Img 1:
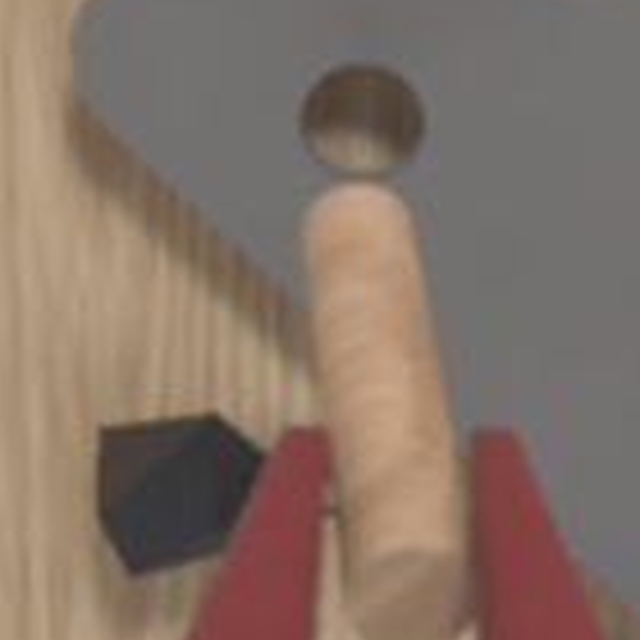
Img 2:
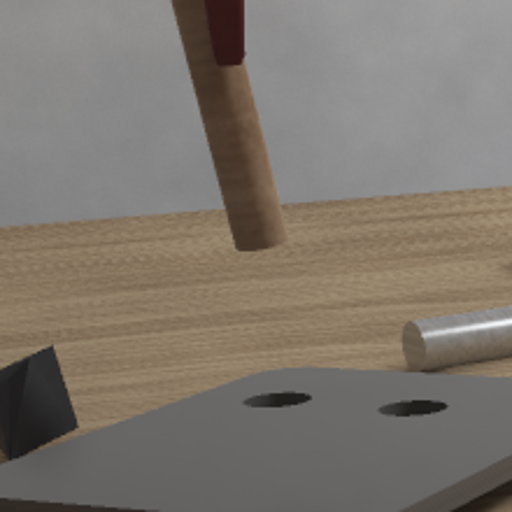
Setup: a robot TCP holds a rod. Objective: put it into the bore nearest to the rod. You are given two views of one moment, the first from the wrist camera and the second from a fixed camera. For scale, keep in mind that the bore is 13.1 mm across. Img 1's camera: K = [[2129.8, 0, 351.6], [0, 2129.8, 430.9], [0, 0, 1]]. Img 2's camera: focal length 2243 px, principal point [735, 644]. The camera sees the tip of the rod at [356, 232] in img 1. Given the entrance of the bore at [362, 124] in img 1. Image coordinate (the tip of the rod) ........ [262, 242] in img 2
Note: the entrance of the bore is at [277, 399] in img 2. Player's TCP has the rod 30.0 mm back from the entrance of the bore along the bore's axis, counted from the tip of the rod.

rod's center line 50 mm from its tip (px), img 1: [413, 597]
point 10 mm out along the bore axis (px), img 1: [359, 158]
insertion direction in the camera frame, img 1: [0.03, -0.46, 0.89]
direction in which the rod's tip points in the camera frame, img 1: [-0.08, -0.60, 0.80]
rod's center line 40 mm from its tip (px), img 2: [207, 27]
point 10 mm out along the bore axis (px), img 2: [272, 348]
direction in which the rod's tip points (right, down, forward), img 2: [0.15, 0.87, 0.46]
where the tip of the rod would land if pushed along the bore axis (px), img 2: [277, 400]
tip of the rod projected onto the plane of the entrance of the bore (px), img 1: [363, 123]

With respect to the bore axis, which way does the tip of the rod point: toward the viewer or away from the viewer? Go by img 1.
toward

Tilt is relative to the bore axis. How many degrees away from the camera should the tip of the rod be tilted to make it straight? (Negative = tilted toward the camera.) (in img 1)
9°

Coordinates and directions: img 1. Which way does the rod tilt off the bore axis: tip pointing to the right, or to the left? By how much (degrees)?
left, 7°

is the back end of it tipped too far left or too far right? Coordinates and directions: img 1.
right

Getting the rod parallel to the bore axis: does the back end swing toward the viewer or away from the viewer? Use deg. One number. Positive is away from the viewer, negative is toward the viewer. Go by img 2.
8

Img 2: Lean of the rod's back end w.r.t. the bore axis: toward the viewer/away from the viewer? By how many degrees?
toward, 8°
